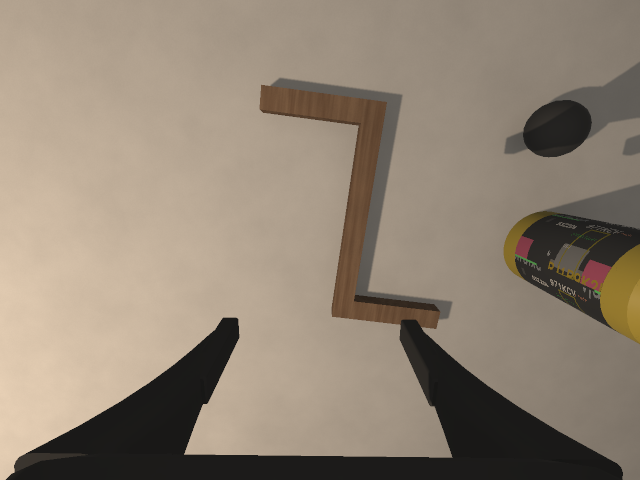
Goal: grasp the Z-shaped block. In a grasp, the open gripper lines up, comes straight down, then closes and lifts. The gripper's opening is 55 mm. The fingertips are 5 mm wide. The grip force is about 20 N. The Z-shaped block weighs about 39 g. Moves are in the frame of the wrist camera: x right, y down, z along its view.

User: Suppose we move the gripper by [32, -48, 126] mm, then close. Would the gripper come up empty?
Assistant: No.

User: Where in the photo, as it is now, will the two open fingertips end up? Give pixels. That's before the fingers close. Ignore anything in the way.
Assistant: [325, 216] and [397, 217]

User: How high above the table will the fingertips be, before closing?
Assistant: 10 mm

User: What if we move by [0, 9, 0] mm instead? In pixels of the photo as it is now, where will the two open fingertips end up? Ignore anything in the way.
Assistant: [239, 353] and [399, 354]

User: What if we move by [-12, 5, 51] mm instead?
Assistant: [242, 309] and [349, 310]

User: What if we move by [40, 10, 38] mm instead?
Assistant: [346, 325] and [463, 327]

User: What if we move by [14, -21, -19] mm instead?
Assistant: [271, 271] and [467, 273]
